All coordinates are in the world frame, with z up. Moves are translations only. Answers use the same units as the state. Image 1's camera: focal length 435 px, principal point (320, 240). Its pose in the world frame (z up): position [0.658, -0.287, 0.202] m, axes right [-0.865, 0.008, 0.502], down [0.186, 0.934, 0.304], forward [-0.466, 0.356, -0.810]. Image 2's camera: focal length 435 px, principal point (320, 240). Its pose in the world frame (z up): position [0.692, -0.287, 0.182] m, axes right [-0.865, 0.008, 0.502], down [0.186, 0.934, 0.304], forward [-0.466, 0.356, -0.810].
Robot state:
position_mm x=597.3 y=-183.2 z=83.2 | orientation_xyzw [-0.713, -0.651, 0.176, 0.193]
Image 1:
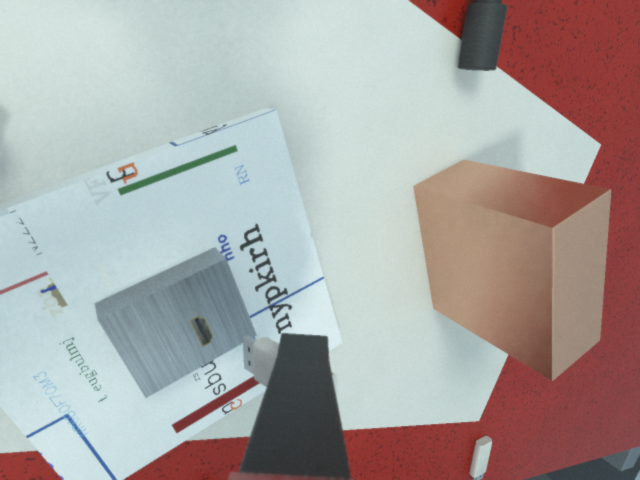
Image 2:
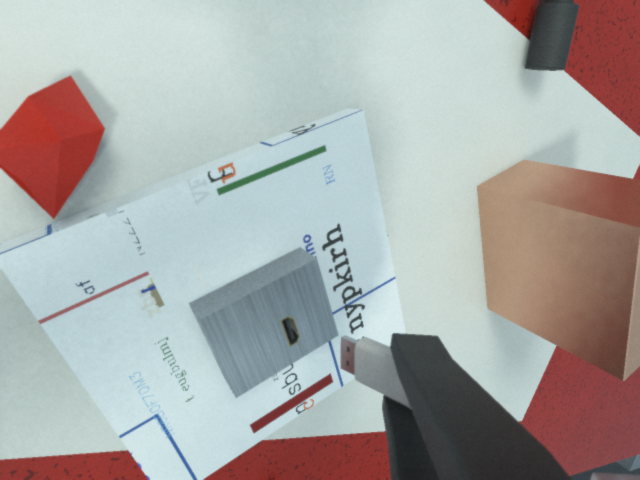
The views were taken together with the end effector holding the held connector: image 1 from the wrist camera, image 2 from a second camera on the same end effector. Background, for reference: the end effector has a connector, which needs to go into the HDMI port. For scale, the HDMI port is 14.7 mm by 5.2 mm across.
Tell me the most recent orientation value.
[-0.713, -0.651, 0.176, 0.193]
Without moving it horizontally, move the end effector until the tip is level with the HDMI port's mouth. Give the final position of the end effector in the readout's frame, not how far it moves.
x=597.3 y=-183.2 z=57.1
